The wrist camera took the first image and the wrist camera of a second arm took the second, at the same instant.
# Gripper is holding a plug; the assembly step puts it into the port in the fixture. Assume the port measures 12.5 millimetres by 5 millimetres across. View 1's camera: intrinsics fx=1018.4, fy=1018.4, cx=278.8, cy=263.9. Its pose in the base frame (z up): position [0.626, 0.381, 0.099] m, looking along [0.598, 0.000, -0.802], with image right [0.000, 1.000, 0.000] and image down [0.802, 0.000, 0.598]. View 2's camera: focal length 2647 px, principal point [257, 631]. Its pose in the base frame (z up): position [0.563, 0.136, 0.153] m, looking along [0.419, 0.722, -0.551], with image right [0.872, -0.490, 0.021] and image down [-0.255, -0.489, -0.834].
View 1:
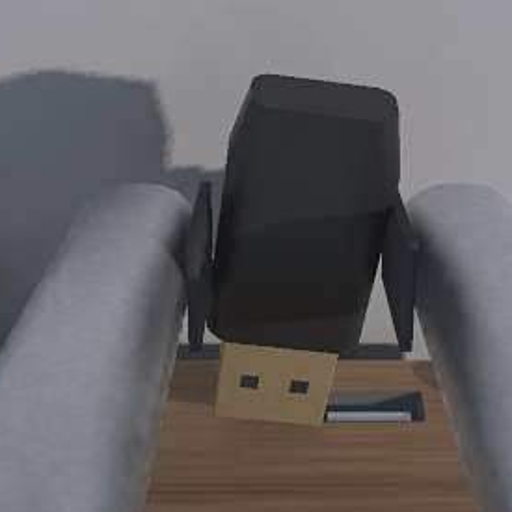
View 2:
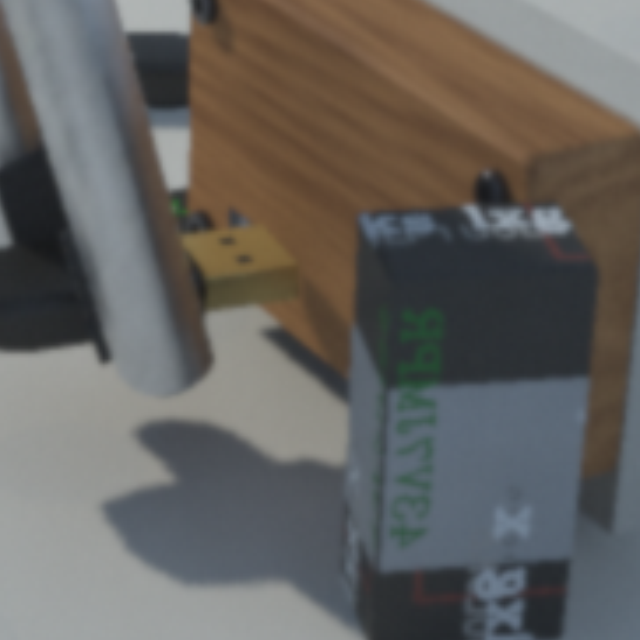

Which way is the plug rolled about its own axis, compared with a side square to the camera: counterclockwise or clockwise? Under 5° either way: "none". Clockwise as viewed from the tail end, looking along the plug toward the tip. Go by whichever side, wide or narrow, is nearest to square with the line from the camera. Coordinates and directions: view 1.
Counterclockwise
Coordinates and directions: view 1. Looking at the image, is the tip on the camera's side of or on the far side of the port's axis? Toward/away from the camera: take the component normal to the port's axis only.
Camera's side
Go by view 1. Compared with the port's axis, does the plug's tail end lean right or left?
Right
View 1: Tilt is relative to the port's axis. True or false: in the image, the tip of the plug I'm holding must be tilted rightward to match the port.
True
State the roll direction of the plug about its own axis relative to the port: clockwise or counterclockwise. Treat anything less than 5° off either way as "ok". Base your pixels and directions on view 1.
ok
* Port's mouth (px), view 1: [369, 406]
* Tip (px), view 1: [267, 407]
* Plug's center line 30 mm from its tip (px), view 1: [309, 179]
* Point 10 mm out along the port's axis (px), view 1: [374, 339]
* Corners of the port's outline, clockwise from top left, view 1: [313, 390], [421, 390], [426, 421], [315, 421]
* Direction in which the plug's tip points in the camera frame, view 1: [-0.14, 0.79, 0.60]
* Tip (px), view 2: [280, 261]
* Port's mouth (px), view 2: [253, 243]
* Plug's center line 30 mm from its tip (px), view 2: [35, 296]
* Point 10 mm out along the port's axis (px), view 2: [180, 259]
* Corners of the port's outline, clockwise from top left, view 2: [228, 205], [279, 244], [278, 282], [228, 242]
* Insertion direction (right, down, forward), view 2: [0.87, -0.25, 0.42]
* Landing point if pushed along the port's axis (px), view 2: [302, 256]
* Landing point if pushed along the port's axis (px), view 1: [267, 426]
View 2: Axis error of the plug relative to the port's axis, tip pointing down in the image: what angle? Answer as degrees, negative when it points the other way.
4
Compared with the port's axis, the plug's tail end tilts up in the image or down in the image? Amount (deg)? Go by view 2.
Up, 4°
